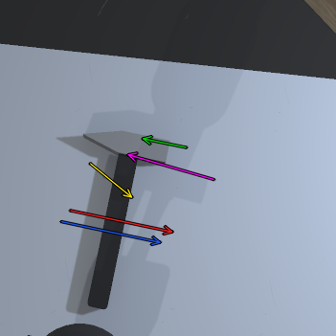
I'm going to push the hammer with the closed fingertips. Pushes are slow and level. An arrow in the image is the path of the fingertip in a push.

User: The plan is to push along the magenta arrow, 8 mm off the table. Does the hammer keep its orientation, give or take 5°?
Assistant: Yes
